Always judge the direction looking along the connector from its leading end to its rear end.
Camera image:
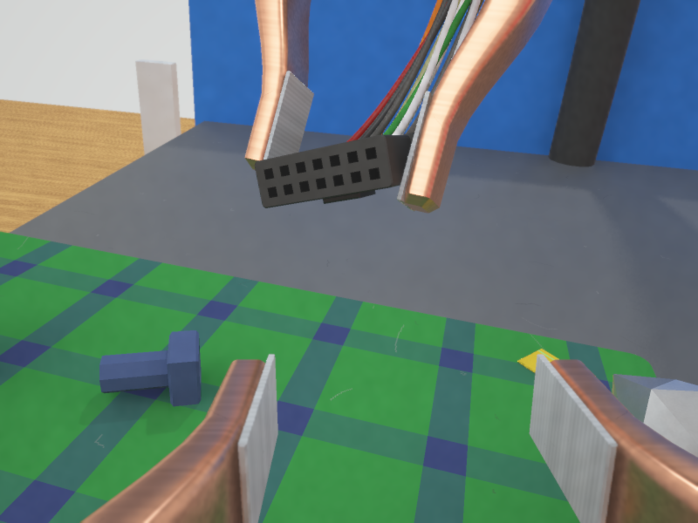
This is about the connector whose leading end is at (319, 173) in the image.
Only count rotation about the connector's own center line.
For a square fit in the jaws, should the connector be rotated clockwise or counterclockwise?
clockwise

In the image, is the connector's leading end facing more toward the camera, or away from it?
toward
